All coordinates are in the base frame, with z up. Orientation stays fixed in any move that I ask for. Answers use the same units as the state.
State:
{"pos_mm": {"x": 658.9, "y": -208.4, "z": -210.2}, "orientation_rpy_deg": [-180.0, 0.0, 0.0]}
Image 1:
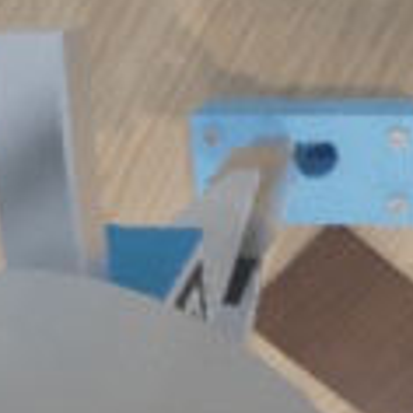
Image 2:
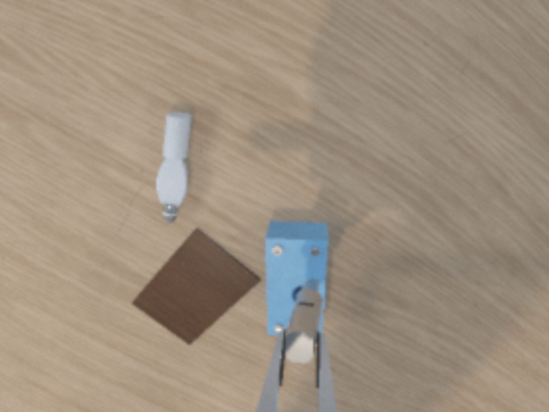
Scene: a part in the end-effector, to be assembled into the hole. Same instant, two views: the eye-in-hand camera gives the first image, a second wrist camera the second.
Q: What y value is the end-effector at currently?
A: -208.4
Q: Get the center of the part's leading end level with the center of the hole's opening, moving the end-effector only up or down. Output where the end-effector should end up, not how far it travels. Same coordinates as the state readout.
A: {"x": 658.9, "y": -208.4, "z": -216.2}
